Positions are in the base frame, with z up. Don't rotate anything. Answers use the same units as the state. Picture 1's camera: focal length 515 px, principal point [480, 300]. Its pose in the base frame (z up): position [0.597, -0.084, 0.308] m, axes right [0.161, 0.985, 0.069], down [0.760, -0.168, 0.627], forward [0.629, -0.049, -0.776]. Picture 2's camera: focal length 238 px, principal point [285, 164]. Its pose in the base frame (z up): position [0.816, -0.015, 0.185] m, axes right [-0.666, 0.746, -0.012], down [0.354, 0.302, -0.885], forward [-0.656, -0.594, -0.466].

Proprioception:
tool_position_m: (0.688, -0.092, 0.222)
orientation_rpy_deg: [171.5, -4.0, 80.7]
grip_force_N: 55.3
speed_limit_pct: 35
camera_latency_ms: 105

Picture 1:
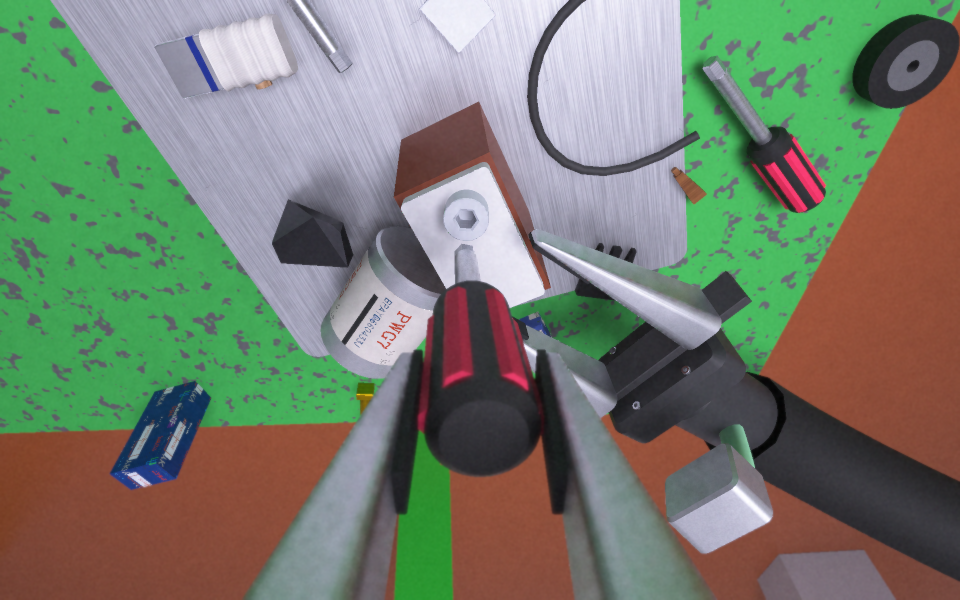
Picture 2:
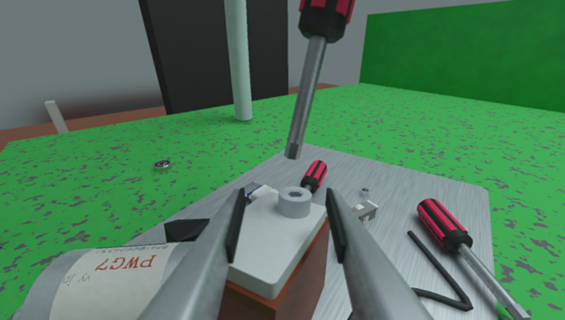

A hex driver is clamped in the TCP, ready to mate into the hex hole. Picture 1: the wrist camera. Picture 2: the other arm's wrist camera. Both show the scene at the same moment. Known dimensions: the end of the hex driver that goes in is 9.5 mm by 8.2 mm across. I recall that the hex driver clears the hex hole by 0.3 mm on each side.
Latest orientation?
[171.5, -4.0, 80.7]
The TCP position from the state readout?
(0.688, -0.092, 0.222)
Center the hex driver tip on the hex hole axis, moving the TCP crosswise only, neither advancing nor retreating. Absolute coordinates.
(0.683, -0.091, 0.221)
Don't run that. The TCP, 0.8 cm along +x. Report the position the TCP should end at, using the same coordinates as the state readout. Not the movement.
(0.696, -0.092, 0.222)
